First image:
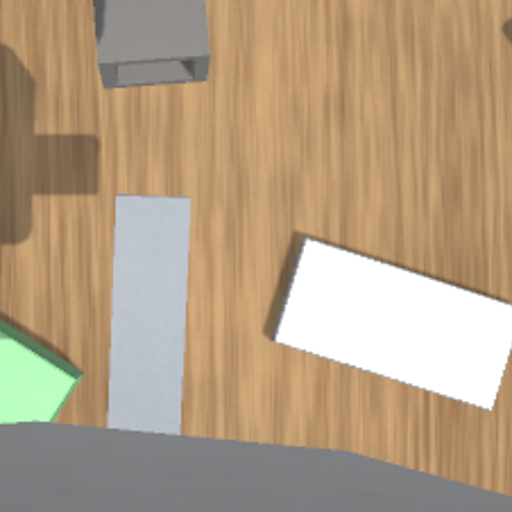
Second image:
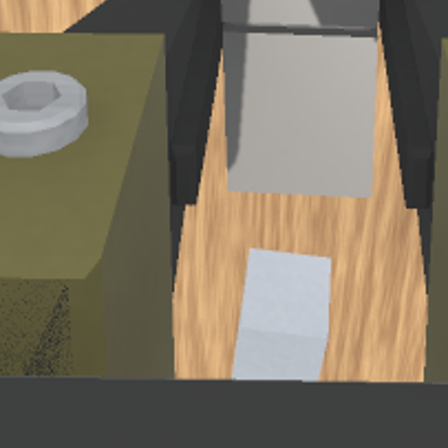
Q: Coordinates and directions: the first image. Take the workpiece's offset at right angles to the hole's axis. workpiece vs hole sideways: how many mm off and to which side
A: 1 mm, left

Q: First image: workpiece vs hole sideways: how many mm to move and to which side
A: 1 mm, right

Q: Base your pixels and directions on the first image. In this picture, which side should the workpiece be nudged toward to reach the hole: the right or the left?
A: It should be nudged toward the right.

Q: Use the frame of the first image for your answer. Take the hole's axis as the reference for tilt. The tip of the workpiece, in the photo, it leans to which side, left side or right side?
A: right

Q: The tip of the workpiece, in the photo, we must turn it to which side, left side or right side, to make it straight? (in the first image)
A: left

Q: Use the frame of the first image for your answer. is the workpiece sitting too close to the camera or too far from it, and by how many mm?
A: too close to the camera, 3 mm

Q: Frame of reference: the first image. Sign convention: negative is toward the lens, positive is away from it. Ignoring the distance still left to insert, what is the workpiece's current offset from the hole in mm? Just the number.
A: -3

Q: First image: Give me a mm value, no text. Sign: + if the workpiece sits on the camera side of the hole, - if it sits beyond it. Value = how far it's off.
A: 3

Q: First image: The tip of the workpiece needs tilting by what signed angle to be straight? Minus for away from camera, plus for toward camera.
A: -10°

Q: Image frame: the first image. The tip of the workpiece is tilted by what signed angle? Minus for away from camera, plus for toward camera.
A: +10°

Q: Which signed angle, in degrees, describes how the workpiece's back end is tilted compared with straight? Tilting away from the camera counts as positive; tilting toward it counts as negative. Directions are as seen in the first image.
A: +10°
